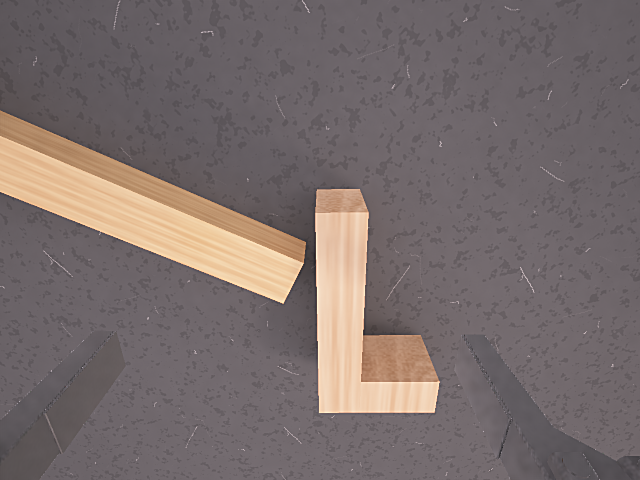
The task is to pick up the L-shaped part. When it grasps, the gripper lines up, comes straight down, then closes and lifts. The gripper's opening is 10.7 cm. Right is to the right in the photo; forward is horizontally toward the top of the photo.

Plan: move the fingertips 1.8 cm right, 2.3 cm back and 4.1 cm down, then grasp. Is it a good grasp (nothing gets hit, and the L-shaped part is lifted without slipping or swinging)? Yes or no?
Yes

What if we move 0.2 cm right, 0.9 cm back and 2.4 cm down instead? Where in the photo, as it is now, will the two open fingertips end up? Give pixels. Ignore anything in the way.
(163, 324) and (436, 327)

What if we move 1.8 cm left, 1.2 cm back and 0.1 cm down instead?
(77, 375) and (397, 379)

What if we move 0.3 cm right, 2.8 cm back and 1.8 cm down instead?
(167, 374) and (437, 377)

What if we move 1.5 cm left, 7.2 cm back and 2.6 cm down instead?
(153, 433) and (381, 435)

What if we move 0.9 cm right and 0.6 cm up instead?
(141, 364) and (496, 367)

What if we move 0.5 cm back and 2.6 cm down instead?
(159, 313) and (431, 315)

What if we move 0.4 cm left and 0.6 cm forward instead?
(105, 333) and (448, 336)

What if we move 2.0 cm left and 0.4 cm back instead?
(61, 357) and (392, 361)
